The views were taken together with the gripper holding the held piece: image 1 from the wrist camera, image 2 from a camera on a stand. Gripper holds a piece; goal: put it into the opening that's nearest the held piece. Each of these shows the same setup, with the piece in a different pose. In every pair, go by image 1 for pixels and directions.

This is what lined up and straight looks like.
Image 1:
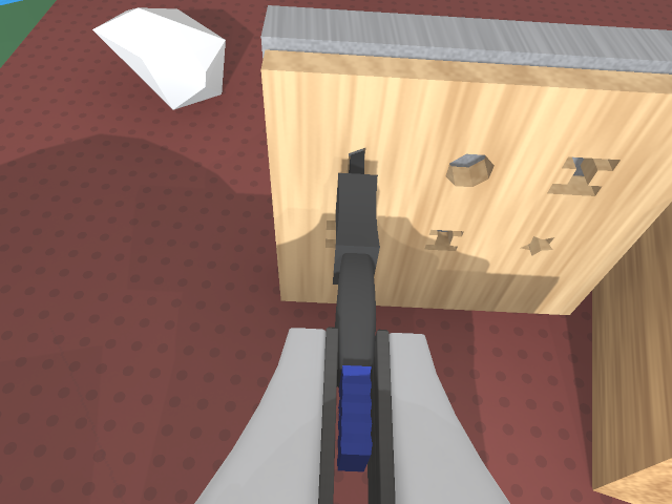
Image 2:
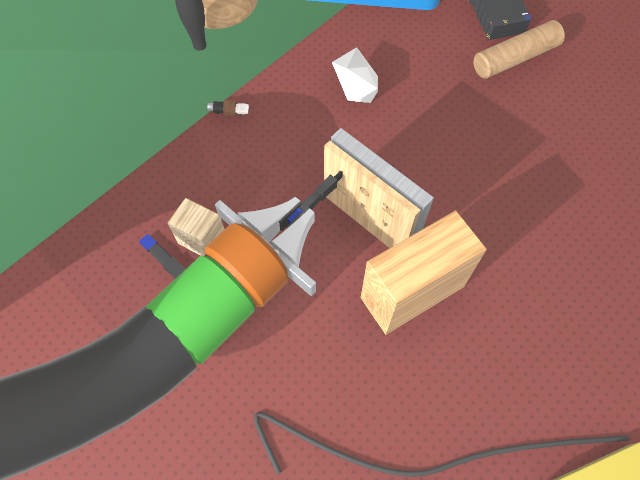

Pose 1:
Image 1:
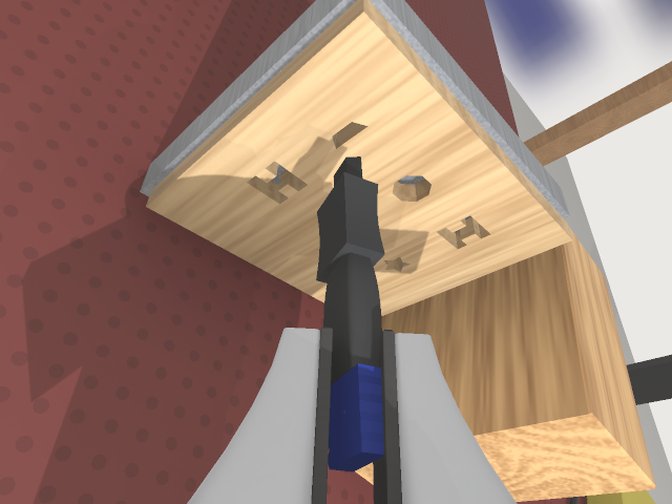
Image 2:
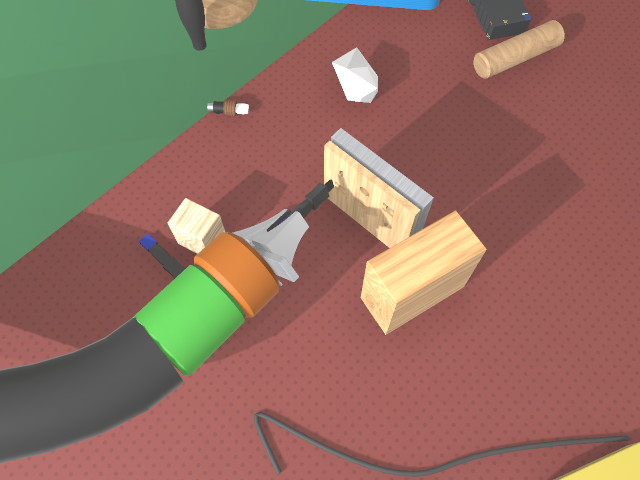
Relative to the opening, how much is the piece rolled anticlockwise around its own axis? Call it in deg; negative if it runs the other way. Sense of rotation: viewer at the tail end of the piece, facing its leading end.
20
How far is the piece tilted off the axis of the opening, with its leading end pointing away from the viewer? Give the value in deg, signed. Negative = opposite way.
2
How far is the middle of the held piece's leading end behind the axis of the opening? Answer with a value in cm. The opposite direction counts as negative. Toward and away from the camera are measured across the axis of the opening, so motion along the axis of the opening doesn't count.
0.00
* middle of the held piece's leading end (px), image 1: (345, 168)
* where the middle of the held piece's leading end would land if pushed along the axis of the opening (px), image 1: (346, 133)

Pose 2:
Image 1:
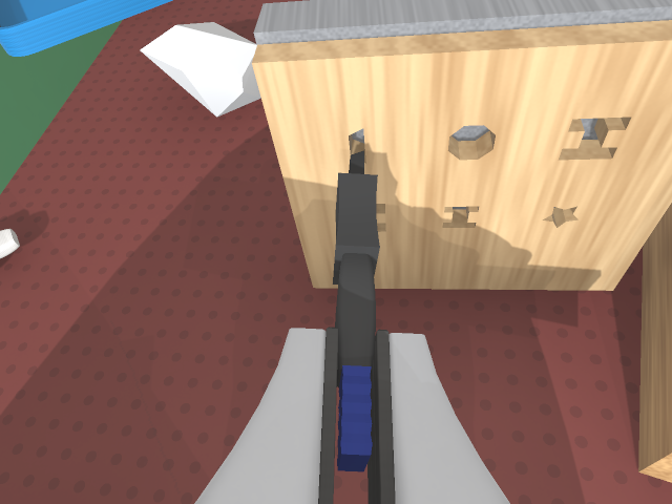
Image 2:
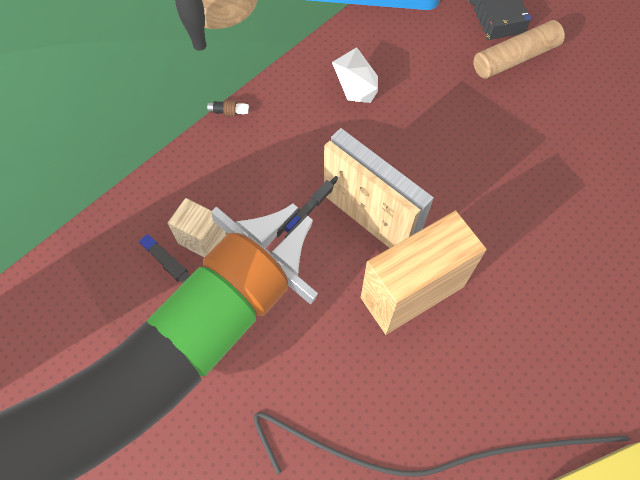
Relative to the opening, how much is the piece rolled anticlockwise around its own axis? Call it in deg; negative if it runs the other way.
-9
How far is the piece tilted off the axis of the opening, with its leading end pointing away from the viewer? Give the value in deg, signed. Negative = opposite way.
0
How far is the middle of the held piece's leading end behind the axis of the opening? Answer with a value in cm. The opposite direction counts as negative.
0.00
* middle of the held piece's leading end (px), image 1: (355, 165)
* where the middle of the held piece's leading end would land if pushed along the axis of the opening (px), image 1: (357, 146)

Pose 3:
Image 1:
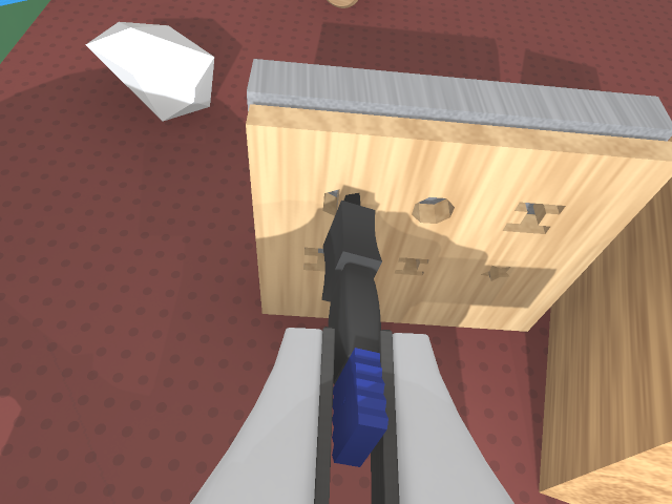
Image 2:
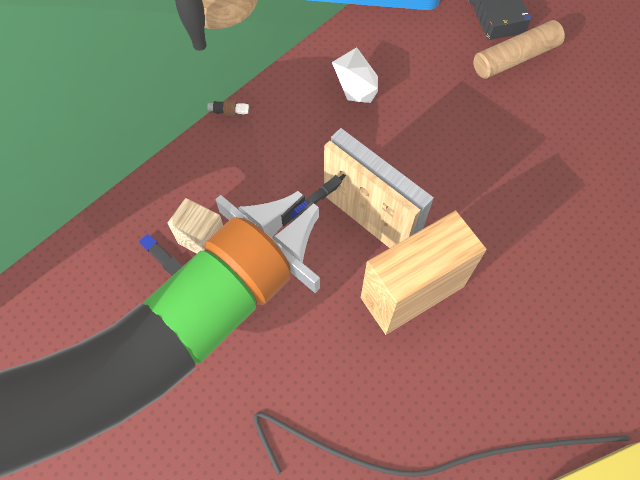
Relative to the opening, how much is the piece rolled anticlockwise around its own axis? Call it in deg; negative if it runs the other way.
-14
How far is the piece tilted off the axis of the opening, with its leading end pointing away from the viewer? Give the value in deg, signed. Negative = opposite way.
17
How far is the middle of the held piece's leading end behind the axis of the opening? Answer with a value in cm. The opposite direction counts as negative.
-0.16
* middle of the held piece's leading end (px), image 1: (347, 206)
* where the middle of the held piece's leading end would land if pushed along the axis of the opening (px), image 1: (347, 199)
